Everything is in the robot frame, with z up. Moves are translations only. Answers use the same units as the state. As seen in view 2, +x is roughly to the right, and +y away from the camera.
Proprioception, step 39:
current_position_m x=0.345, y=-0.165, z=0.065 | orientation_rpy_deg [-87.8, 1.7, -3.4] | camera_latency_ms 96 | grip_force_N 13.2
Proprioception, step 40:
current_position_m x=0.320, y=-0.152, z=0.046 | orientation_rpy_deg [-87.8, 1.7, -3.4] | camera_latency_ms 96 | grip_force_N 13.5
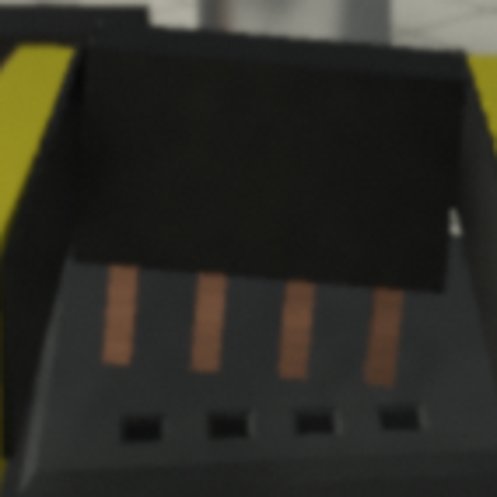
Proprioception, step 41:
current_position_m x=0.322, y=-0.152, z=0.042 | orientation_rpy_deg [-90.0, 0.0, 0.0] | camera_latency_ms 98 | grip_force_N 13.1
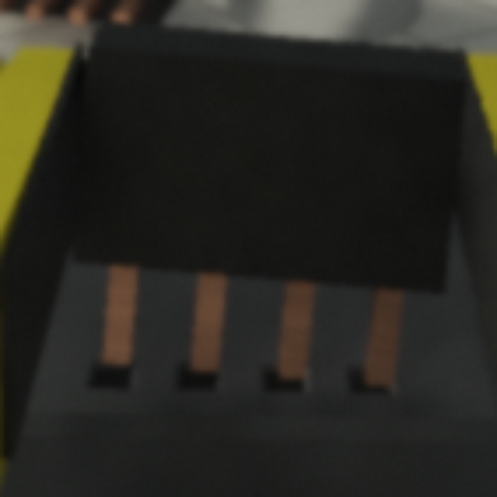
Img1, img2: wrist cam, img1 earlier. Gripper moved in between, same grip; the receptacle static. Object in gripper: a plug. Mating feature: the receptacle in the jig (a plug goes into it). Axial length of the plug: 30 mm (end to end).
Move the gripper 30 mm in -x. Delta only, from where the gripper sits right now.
x=-0.030, y=0.000, z=0.000

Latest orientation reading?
[-90.0, 0.0, 0.0]

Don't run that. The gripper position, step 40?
x=0.320, y=-0.152, z=0.046

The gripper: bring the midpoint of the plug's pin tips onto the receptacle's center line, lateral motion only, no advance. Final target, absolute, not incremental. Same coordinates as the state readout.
x=0.321, y=-0.150, z=0.042
